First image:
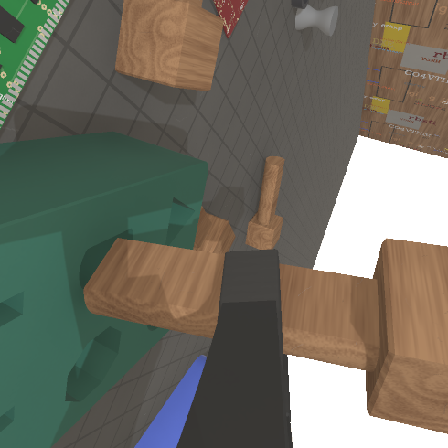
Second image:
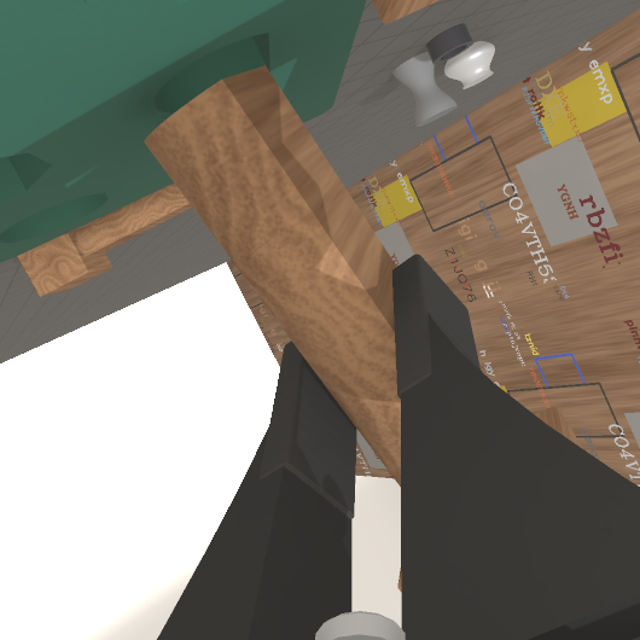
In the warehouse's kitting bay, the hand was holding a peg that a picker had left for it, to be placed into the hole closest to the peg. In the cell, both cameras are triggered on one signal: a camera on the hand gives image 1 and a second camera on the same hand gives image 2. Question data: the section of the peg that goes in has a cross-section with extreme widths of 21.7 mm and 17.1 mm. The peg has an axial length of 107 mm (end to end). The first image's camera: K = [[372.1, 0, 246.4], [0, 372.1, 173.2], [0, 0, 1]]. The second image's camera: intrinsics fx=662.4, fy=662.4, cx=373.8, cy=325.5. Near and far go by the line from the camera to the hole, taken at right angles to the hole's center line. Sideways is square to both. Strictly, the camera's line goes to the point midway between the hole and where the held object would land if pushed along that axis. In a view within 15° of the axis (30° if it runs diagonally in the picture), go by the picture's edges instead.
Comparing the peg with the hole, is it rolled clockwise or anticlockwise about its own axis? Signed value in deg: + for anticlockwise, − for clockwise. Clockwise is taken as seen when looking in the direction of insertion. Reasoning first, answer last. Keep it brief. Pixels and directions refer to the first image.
Across its leading end, its midline runs from (87, 307) to (125, 246)
Matched to the hole, that would run from (83, 294) to (127, 258)
So it's rolled about 25° anticlockwise
Answer: +25
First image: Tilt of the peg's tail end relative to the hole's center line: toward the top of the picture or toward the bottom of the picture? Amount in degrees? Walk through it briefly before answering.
Leading end at (107, 274)
50 mm back along its center line: (278, 306)
If it were straight, that would be at (265, 351)
The difference has a component of 46.4 px toward the top of the picture
At about 4.15 px/mm, that's 46.4 / 4.15 = 11.2 mm
Its tail end leans asin(11.2 / 50) = 13° that way, so its leading end points toward the bottom of the picture
Answer: 13 degrees up
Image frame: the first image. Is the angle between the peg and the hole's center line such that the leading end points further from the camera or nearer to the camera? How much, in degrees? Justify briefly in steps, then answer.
If it were straight, the peg would be seen about 59° from end-on
It's seen about 61° from end-on
Its tail end leans 61 - 59 = 2° further from the camera, so its leading end points nearer to the camera
Answer: 2 degrees nearer
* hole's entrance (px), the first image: (108, 257)
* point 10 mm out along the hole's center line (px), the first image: (135, 269)
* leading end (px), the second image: (211, 97)
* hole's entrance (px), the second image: (228, 74)
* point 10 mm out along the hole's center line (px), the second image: (260, 140)
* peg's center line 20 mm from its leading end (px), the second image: (296, 220)
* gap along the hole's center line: 2.6 mm
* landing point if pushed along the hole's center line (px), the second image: (202, 79)
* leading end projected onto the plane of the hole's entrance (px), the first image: (100, 271)
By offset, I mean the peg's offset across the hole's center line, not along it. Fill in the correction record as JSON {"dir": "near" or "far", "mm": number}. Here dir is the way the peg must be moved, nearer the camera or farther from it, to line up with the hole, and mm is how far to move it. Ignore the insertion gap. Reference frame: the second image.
{"dir": "far", "mm": 2.8}
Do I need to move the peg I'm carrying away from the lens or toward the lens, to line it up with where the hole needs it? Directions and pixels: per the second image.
I need to move it away from the lens.
